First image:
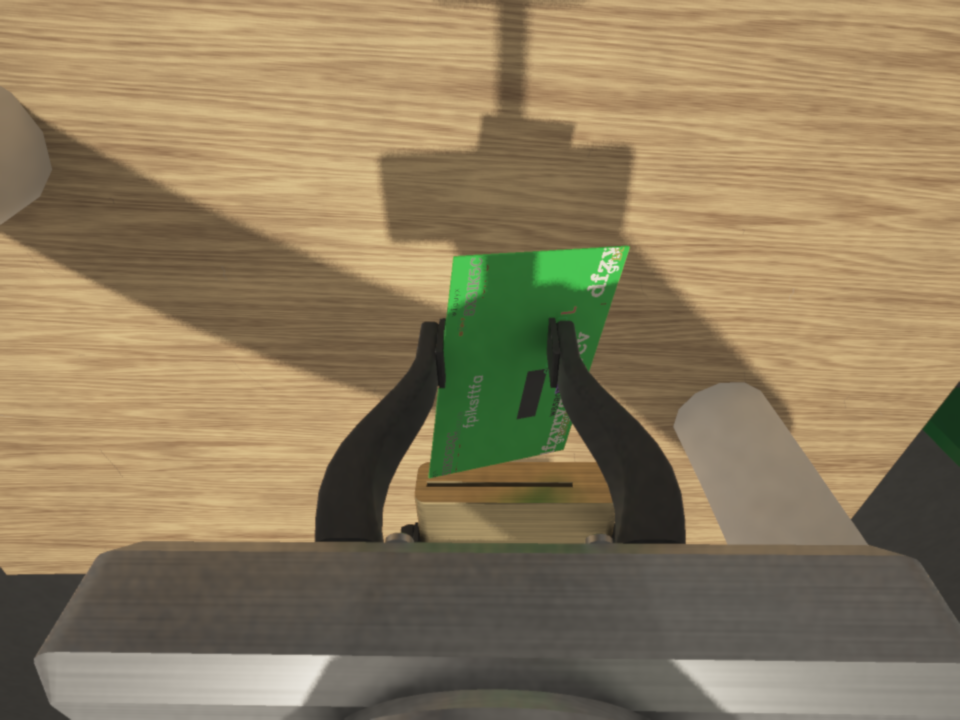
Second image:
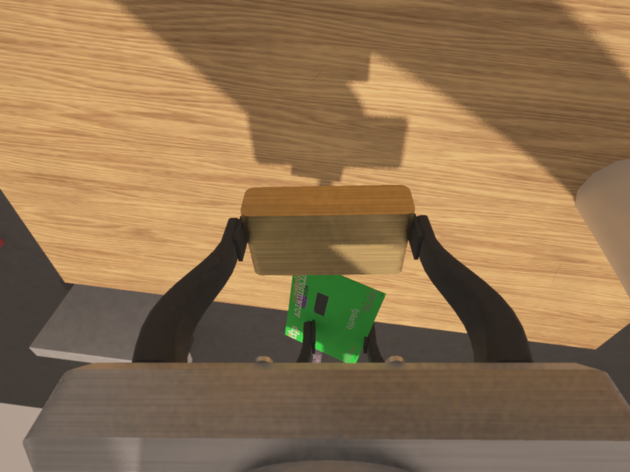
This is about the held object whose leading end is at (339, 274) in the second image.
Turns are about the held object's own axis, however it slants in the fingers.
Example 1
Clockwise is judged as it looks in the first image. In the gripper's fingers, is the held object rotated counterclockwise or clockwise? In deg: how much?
23 degrees counterclockwise
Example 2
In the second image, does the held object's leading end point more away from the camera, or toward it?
Toward
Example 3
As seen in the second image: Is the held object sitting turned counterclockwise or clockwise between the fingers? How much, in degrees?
23 degrees clockwise
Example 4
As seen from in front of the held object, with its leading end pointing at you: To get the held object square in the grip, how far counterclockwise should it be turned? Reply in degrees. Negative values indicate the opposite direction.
23
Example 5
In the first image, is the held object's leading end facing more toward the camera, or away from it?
Away
